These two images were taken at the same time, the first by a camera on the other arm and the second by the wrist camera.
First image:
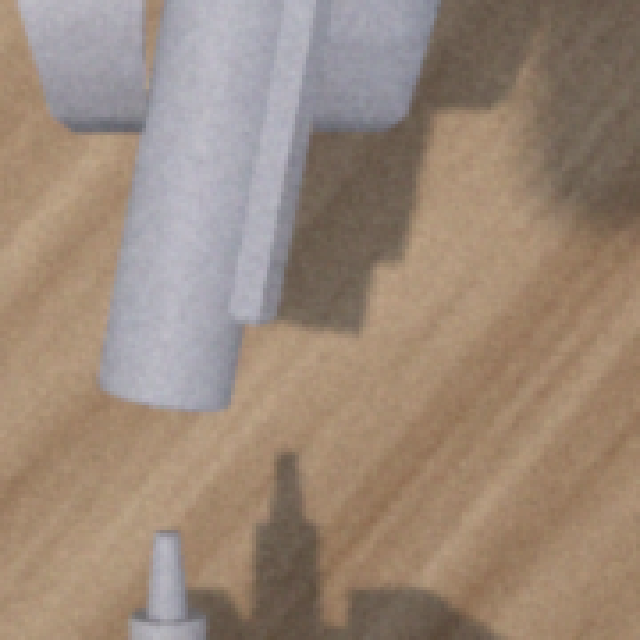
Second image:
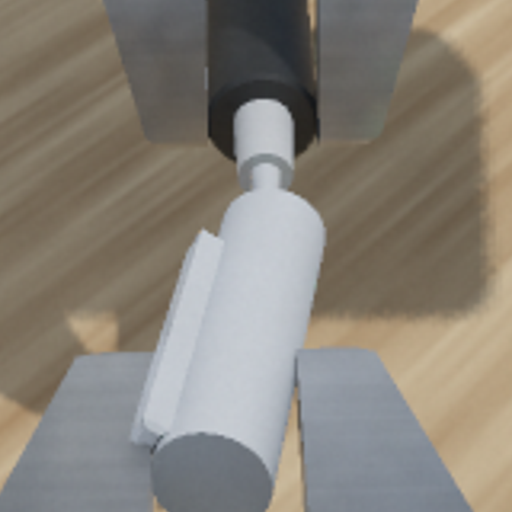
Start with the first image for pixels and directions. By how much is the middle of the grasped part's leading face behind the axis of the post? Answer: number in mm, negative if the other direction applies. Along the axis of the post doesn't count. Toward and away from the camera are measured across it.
-7.0

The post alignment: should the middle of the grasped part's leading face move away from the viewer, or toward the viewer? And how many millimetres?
7.0 mm away
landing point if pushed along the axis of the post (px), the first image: [163, 550]
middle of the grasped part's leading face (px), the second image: [273, 231]
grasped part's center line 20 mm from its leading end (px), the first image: [208, 141]
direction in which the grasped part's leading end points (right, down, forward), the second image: [0.15, -0.40, 0.90]

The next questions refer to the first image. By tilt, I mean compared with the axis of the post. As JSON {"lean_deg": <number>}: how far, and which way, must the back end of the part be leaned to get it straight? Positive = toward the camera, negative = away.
{"lean_deg": -3}

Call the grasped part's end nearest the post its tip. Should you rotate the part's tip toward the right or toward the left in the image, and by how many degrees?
Toward the right, 10°

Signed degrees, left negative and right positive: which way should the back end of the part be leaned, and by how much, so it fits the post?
-10°
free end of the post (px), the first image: [167, 532]
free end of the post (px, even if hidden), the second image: [267, 213]
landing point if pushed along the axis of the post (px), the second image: [269, 159]
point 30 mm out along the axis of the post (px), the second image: [277, 411]
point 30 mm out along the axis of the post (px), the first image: [166, 161]
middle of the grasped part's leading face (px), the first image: [163, 395]
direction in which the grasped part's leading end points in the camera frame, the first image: [-0.18, 0.98, 0.10]
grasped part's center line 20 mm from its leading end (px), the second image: [242, 357]
